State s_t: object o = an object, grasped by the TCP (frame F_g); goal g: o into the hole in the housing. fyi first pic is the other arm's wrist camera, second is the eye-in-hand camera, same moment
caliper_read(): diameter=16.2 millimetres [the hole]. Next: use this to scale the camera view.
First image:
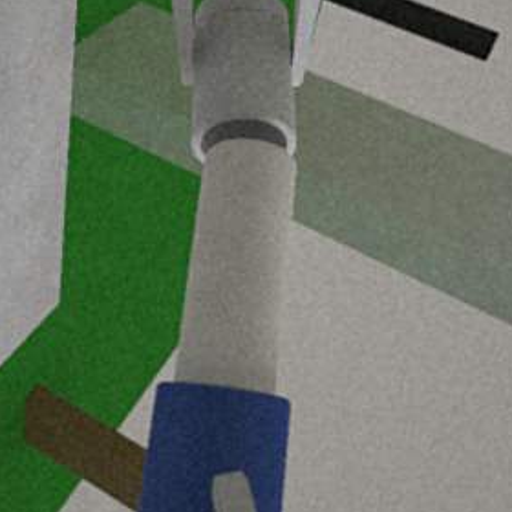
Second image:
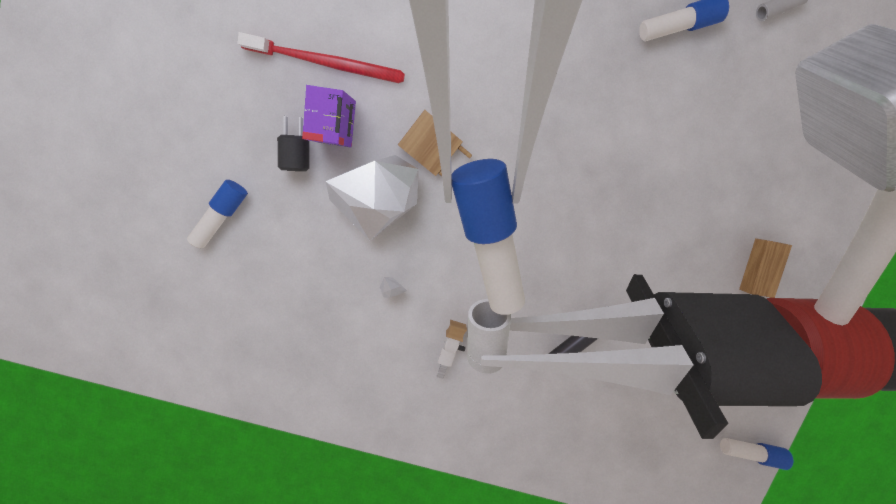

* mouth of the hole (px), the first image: (243, 145)
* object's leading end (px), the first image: (251, 154)
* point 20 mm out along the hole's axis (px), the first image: (245, 240)
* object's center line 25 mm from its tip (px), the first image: (234, 298)
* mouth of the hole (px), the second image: (489, 314)
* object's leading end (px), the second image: (507, 304)
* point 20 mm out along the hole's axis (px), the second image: (491, 283)
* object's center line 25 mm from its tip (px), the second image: (497, 259)
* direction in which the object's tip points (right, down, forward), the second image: [0.25, 0.81, 0.53]
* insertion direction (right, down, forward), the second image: [0.02, 0.77, 0.64]
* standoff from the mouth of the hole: 7.3 mm
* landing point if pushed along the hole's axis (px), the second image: (506, 315)
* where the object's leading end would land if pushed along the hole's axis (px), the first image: (250, 120)
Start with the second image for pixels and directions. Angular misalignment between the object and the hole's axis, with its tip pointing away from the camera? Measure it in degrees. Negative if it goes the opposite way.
-4
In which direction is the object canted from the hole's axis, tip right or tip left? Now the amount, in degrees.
right, 14°
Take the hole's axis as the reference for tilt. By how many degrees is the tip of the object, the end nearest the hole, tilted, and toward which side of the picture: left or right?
14° to the right
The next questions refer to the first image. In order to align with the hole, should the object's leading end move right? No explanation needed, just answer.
no
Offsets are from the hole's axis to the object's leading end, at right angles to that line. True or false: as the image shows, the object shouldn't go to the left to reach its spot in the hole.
False
